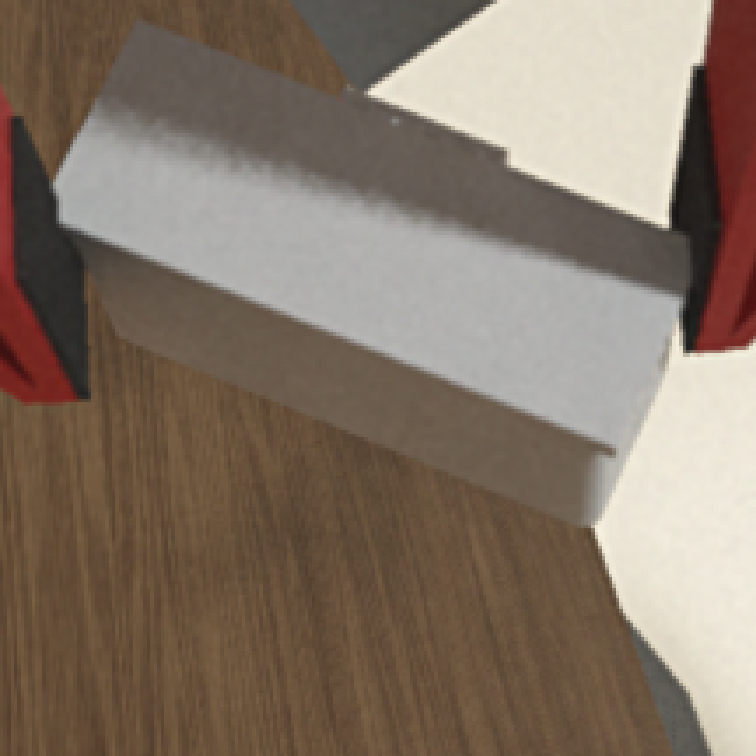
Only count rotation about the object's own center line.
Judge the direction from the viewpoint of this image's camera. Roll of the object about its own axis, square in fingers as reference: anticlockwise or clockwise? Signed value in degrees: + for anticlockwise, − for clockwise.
-28

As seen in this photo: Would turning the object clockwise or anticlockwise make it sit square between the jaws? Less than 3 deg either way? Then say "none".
Anticlockwise

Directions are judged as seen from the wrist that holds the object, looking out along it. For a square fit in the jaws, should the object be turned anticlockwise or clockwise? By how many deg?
28 deg anticlockwise

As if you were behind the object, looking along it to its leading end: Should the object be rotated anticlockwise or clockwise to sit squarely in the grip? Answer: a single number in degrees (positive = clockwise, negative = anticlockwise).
-28
